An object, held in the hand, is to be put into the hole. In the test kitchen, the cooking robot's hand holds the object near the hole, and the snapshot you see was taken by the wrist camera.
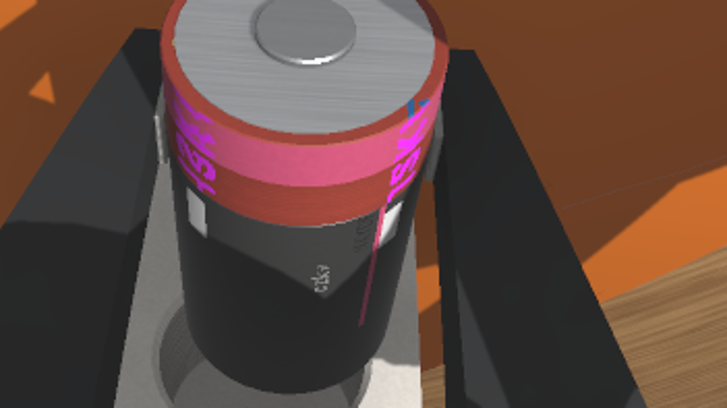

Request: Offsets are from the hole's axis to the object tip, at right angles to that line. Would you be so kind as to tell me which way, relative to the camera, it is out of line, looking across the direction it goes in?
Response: Away from the camera
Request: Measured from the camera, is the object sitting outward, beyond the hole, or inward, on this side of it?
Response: Outward
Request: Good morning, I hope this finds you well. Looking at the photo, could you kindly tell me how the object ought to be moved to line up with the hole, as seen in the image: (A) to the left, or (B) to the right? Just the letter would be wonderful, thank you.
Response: A
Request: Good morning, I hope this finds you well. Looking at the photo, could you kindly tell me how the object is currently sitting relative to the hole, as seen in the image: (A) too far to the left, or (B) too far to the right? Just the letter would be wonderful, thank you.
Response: B
